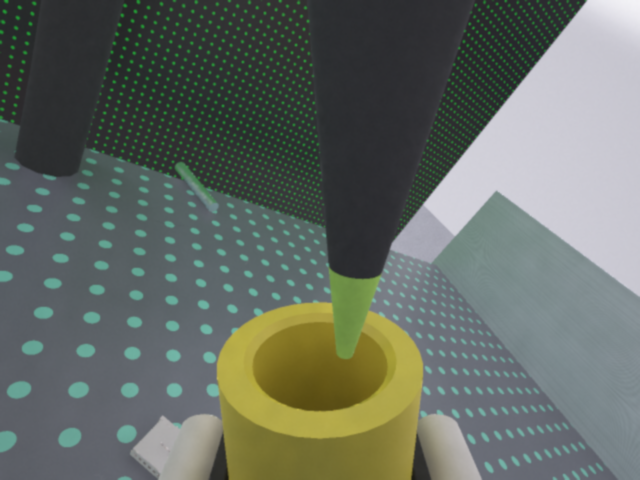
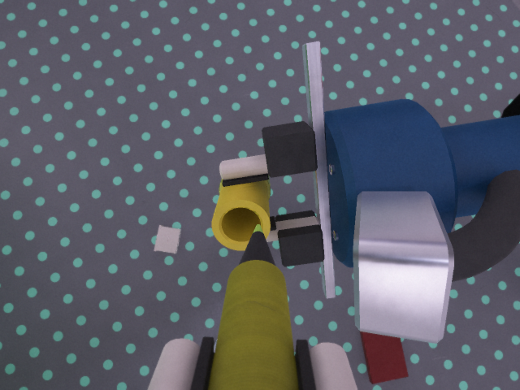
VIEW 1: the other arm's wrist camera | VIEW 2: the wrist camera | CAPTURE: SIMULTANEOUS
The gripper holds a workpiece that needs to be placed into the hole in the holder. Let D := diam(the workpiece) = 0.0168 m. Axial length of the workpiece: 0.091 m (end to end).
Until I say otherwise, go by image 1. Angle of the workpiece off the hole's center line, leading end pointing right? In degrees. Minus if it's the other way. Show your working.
Leading end at (344, 353)
30 mm back along its center line: (386, 16)
If it were straight, that would be at (354, 14)
The difference has a component of 32.2 px right
At about 13.56 px/mm, that's 32.2 / 13.56 = 2.4 mm
Its rear end leans asin(2.4 / 30) = 5° that way, so its leading end points left
Answer: -5
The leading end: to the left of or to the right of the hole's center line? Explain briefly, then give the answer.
Leading end at (344, 353), hole at (319, 352)
Gap along the axis ≈ 6.0 mm
Pushed straight in, it lands at (343, 399)
Its miss has a component of 23.8 px right
Scale that way ≈ 8.42 px/mm
Offset = 23.8 / 8.42 = 2.8 mm
Answer: right
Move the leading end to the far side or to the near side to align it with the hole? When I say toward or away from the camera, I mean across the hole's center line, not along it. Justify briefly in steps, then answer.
Image 1: leading end at (344, 353), hole at (319, 352)
Image 2: leading end at (258, 225), hole at (241, 226)
Let g be the gap along the axis, d the offset away from image 1's camera, and s the offset to the right in image 1
s ≈ 2.8 mm
In image 1 it looks -0.1 mm out along the axis: 0.8 g + 0.6 d - 0.02 s = -0.1
In image 2 it looks 7.1 mm across the axis (right is positive): -0.97 d - 0.24 s = 7.1
Solving: g = 6.0 mm, d = -8.0 mm
Answer: far side
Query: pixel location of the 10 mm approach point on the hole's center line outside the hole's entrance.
(319, 282)
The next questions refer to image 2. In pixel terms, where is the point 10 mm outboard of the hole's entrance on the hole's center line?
(239, 238)
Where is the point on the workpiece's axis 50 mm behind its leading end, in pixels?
(255, 313)
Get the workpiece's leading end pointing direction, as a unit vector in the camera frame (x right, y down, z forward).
[0.01, -0.34, 0.94]
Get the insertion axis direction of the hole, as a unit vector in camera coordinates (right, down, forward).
[0.00, -0.41, 0.91]
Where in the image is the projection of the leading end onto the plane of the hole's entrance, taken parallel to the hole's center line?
(258, 218)
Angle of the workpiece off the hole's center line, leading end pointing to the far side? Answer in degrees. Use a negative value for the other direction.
+4
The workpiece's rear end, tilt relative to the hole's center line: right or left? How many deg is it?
left, 1°
